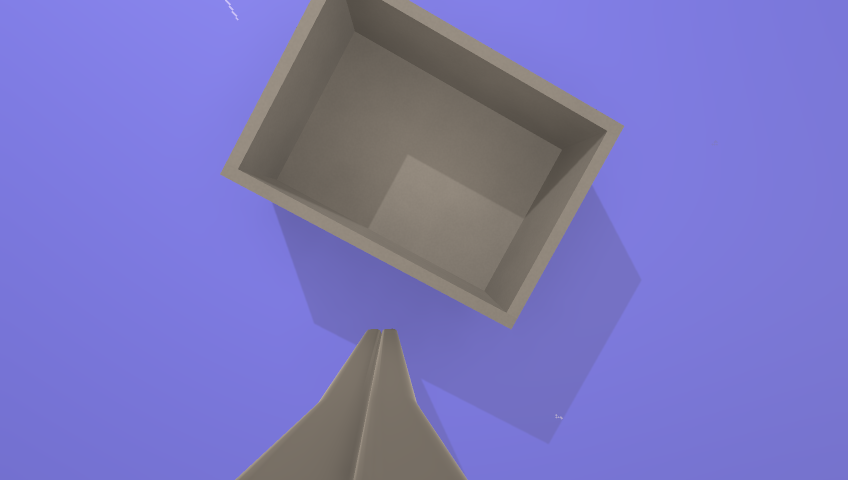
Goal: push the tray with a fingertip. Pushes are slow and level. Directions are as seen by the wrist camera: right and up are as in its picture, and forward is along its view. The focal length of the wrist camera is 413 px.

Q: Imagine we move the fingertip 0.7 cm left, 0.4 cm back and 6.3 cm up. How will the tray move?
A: It slides, and turns clockwise by about 20° (seen from above).

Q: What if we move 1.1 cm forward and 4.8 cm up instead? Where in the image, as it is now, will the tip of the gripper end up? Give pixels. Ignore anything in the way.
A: [384, 222]

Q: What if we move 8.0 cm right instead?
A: [590, 347]

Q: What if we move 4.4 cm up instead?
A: [382, 233]
